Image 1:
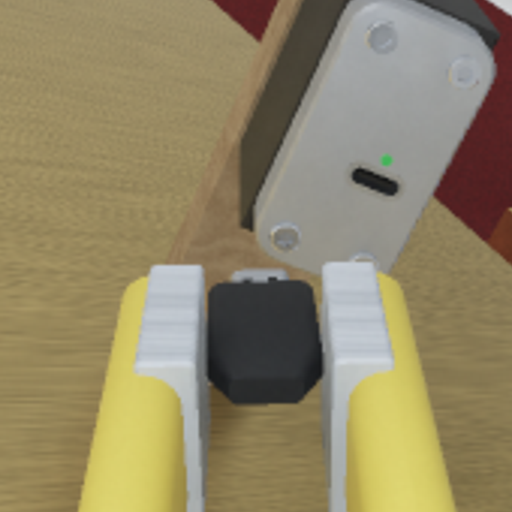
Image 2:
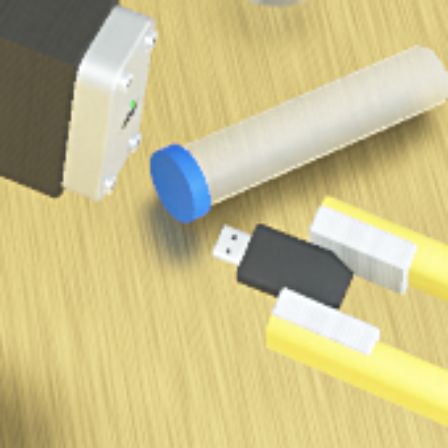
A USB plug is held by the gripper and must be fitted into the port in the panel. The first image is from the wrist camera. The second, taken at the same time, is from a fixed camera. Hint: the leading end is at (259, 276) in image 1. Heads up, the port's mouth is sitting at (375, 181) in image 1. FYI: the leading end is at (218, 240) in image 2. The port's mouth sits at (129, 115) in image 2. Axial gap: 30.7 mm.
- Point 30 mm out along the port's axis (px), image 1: (397, 260)
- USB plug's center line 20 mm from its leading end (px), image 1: (263, 345)
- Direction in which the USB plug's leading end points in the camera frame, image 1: [-0.04, -0.46, 0.89]
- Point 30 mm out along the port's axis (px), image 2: (248, 162)
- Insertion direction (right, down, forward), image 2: [-0.86, -0.34, 0.38]
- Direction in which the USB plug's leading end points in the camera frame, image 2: [-0.86, -0.33, 0.39]
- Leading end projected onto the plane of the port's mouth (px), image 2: (96, 191)
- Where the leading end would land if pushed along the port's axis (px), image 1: (256, 193)
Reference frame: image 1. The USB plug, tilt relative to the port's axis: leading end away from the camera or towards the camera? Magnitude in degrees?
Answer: 0.8° away
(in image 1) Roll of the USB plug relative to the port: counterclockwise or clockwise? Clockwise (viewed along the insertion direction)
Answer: Counterclockwise
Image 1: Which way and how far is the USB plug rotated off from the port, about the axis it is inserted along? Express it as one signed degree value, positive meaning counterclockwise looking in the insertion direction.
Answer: +24.1°
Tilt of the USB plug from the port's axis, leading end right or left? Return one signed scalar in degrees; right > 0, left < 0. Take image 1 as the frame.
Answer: -0.8
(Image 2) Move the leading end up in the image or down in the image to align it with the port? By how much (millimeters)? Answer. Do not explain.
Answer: 19.8 mm up
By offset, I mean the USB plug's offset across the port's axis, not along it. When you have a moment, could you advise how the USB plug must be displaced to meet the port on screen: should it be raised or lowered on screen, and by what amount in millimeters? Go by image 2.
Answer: Raised, 19.8 mm
